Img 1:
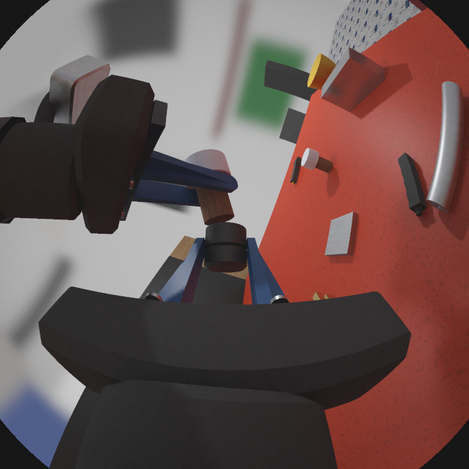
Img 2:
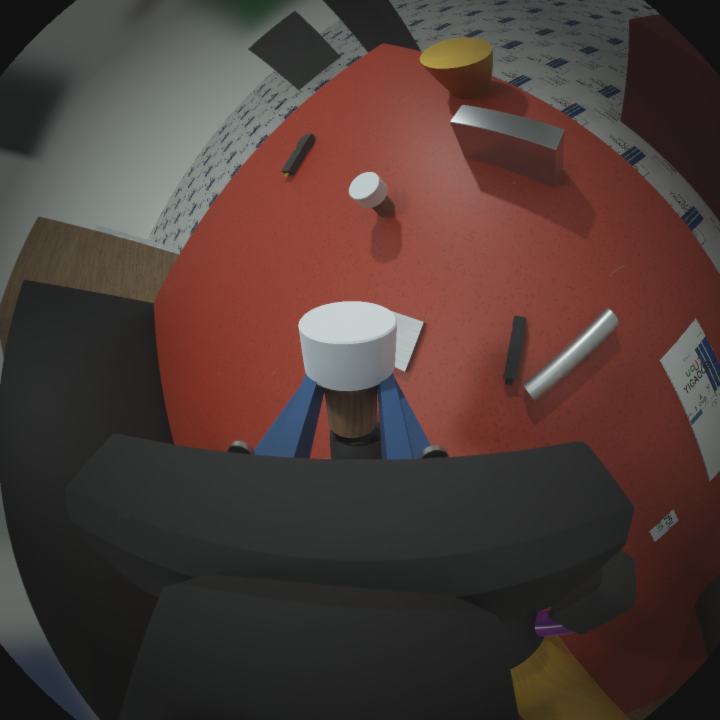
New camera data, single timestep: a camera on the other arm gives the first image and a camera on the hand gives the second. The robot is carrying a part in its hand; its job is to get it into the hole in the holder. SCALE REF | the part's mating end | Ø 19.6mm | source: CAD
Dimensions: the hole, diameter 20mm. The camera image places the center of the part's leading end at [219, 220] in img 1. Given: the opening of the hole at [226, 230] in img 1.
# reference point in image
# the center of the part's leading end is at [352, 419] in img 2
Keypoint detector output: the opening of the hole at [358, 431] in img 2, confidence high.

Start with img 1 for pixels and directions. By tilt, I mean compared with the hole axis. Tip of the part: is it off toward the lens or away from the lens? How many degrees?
Away from the lens, 11°
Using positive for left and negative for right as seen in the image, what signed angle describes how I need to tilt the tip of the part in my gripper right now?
17°
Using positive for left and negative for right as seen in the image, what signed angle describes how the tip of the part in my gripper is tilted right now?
-17°
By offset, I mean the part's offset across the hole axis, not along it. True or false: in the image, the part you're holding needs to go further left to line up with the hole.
False
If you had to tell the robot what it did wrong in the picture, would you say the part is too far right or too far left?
I'd say it's too far left.
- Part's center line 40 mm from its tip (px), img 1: [205, 166]
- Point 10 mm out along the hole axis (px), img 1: [226, 216]
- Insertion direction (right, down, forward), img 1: [0.00, 0.93, -0.37]
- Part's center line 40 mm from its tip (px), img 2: [348, 330]
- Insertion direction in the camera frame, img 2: [0.01, 0.97, 0.22]
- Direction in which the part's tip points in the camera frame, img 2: [0.02, 0.84, 0.54]
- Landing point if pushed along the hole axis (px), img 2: [353, 435]
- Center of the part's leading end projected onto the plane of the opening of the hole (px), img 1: [219, 230]
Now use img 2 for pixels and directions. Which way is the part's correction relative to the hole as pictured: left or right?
Right
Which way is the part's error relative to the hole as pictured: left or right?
Left
